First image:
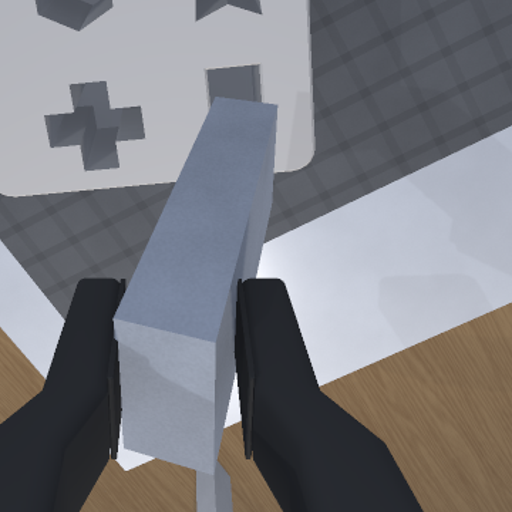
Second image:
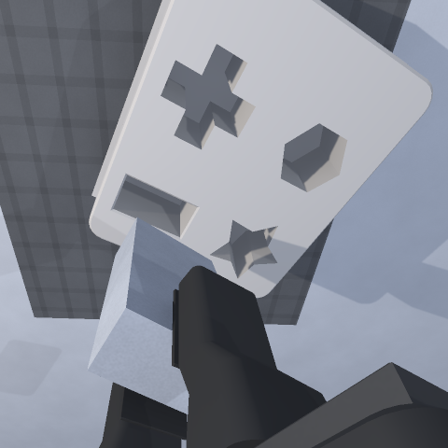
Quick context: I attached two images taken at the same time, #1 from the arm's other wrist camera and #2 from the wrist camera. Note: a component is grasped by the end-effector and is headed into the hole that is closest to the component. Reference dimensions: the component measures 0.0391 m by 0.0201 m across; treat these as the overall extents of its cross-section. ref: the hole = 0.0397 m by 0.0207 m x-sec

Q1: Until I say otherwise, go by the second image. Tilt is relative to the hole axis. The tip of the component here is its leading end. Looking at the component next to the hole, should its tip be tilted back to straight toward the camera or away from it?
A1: Its tip should be tilted back toward the camera.
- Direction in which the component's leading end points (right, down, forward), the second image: [-0.07, -0.46, 0.89]
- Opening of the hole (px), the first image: (237, 113)
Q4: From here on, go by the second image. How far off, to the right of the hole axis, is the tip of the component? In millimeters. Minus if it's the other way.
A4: 6.1
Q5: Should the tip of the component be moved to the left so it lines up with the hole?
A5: Yes
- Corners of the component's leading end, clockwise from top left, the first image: (215, 96), (277, 104), (271, 204), (214, 194)
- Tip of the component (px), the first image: (244, 151)
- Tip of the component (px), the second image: (164, 258)
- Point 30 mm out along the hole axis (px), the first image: (244, 150)
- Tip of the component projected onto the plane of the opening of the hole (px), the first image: (233, 99)
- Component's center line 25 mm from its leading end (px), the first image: (229, 199)
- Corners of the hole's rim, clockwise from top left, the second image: (126, 175), (197, 208), (179, 238), (112, 209)
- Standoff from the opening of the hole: 41.5 mm
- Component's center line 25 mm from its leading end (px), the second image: (166, 278)
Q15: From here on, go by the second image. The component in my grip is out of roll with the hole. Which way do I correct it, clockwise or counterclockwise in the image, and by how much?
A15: Counterclockwise, by 6°.
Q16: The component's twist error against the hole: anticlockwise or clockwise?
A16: The twist error is clockwise.
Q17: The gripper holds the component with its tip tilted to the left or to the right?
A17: The tip is tilted to the left.
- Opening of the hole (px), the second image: (155, 208)
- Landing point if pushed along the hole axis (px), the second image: (166, 212)
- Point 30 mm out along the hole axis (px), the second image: (152, 240)
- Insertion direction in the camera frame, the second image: [0.00, -0.69, 0.72]
